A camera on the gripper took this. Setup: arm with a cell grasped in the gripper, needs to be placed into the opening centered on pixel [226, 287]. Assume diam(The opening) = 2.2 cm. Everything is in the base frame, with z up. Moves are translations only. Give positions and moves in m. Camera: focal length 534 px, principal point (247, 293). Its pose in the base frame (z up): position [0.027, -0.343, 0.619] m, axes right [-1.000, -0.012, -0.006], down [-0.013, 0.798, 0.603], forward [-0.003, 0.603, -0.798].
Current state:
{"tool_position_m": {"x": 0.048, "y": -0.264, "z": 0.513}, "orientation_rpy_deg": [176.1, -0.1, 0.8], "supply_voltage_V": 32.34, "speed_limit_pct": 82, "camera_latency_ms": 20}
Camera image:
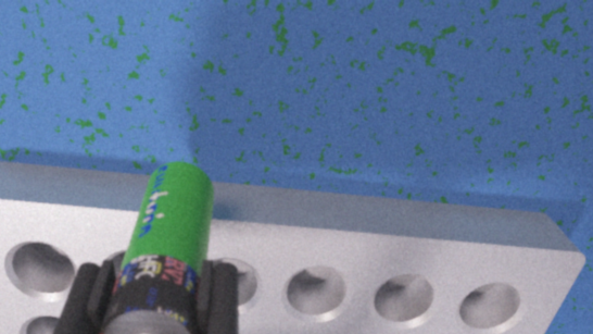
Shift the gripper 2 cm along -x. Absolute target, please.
{"x": 0.028, "y": -0.264, "z": 0.513}
